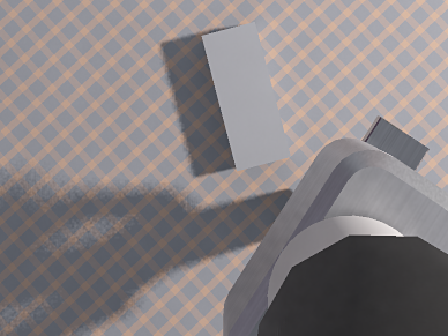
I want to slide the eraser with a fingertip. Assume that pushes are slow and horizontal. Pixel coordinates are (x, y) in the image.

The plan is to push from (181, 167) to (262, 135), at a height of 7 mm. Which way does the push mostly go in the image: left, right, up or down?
right

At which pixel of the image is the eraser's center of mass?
(245, 95)

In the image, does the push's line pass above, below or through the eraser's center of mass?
Below it

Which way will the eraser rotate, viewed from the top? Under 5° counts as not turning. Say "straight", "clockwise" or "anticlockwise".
anticlockwise
